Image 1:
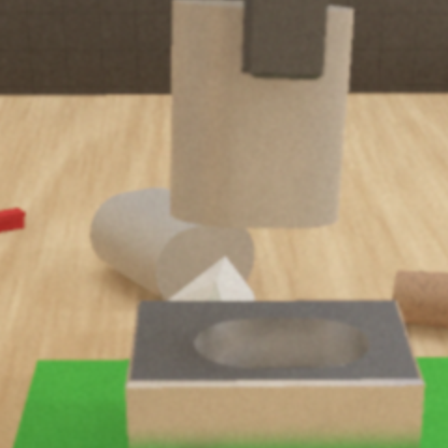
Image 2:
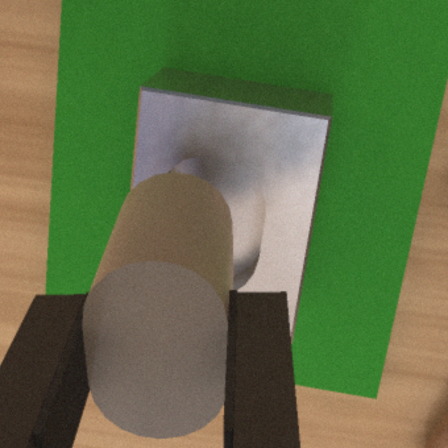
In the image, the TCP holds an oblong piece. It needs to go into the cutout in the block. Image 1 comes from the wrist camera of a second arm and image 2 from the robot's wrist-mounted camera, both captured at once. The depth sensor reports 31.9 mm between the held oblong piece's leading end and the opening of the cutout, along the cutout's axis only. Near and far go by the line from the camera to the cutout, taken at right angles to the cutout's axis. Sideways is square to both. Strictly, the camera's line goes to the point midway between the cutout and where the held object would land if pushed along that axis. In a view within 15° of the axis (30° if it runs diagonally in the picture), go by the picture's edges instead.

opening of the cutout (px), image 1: (282, 342)
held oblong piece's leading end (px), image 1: (254, 215)
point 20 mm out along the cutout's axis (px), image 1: (283, 261)
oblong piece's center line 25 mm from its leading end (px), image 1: (259, 98)
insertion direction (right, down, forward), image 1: [-0.01, 0.85, 0.52]
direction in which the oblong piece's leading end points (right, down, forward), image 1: [-0.05, 0.91, 0.42]
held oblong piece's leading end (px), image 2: (177, 248)
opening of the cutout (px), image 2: (208, 228)
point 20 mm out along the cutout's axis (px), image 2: (195, 257)
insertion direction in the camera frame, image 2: [0.09, -0.32, 0.94]
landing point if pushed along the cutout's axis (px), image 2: (199, 203)
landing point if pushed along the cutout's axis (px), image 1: (254, 347)

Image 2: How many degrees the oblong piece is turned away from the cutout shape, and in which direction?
8.4° counterclockwise

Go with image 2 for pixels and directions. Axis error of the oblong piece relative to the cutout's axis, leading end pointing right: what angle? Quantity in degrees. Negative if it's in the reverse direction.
-6.9

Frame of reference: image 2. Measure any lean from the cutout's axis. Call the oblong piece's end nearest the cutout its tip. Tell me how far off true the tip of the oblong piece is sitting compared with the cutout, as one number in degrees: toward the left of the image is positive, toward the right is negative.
6.9°

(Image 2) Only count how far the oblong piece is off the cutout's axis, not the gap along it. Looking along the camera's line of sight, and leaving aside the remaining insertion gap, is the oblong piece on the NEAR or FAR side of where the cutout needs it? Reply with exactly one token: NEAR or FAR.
NEAR
